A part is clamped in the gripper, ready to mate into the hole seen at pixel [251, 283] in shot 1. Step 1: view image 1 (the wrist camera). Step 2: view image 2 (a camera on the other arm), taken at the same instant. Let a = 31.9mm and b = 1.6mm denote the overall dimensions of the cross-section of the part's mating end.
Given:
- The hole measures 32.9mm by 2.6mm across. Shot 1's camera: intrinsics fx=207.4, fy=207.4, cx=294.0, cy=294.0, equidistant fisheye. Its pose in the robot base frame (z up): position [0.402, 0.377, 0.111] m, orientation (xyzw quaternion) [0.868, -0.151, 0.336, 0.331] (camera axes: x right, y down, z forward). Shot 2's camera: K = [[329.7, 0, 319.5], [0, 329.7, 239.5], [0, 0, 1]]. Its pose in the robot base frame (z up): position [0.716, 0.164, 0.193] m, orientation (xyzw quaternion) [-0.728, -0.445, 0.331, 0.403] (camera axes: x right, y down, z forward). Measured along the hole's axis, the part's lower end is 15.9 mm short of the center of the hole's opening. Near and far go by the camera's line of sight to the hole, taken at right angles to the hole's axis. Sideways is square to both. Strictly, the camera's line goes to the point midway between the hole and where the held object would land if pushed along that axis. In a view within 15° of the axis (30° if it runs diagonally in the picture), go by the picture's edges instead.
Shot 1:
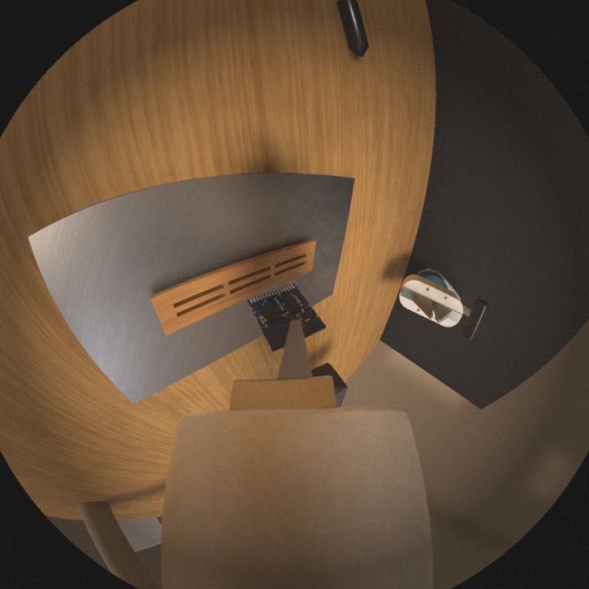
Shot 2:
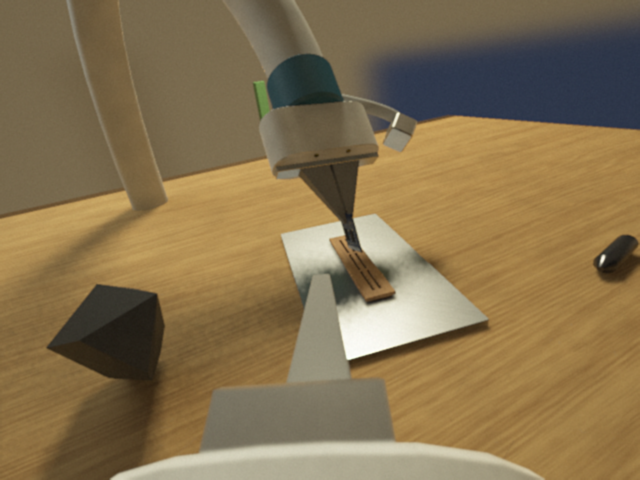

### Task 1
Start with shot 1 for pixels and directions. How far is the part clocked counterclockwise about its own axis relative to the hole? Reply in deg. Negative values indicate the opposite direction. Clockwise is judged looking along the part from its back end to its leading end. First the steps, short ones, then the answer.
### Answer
Across its leading end, its midline runs from (247, 300) to (293, 284)
Matched to the hole, that would run from (246, 297) to (293, 286)
So it's rolled about 9° counterclockwise
Final answer: 9
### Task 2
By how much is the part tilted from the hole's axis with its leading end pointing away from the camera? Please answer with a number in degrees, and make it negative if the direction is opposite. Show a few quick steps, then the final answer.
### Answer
Leading end at (271, 291)
20 mm back along its center line: (284, 314)
If it were straight, that would be at (292, 308)
The difference has a component of 1.5 px toward the camera
At about 0.93 px/mm, that's 1.5 / 0.93 = 1.6 mm
Its back end leans asin(1.6 / 20) = 5° that way, so its leading end points away from the camera
Final answer: 5
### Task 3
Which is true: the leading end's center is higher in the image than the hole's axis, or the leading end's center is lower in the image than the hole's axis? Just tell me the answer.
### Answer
Higher
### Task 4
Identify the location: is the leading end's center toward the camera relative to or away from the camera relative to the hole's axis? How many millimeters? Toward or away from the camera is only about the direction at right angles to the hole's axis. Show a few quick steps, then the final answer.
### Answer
Shot 1: leading end at (271, 291), hole at (251, 283)
Shot 2: leading end at (355, 250), hole at (354, 261)
Let g be the gap along the axis, d the offset away from shot 1's camera, and s the offset downward in shot 1
s ≈ -3.5 mm
In shot 1 it looks 12.8 mm out along the axis: 0.71 g + 0.71 d + 0.01 s = 12.8
In shot 2 it looks 11.5 mm out along the axis: 0.85 g - 0.43 d + 0.29 s = 11.5
Solving: g = 15.9 mm, d = 2.2 mm
Final answer: 2.2 mm away
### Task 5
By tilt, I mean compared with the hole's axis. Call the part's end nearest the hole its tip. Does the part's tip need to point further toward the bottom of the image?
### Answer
Yes
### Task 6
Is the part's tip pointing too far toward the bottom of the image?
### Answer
No
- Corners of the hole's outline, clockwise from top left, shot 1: (230, 290), (271, 274), (270, 277), (230, 294)
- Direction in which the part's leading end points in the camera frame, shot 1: [-0.46, -0.64, 0.62]
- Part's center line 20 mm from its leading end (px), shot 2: (349, 231)
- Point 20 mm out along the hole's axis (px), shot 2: (353, 244)
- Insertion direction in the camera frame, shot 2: [0.12, 0.88, 0.46]
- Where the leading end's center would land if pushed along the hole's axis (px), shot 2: (356, 263)
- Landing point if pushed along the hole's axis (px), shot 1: (256, 281)
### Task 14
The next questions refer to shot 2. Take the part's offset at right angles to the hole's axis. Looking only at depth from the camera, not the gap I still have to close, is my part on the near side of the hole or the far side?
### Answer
It's on the near side.
